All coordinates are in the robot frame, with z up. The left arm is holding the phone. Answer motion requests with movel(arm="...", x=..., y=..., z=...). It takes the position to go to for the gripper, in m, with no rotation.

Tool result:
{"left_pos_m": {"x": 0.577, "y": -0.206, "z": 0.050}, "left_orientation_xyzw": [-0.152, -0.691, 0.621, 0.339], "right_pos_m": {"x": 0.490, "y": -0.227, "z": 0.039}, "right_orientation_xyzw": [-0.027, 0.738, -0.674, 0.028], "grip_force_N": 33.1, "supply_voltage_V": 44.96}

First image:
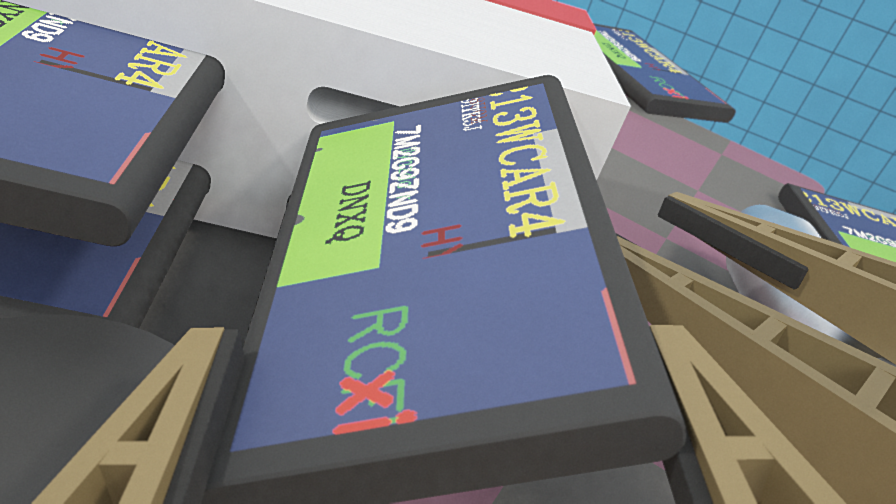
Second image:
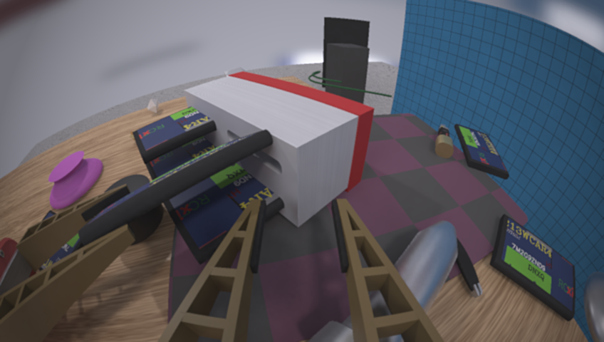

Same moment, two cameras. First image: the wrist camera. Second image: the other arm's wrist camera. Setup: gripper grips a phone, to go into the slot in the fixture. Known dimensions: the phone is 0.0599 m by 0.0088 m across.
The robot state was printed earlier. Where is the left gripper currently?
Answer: {"x": 0.577, "y": -0.206, "z": 0.050}
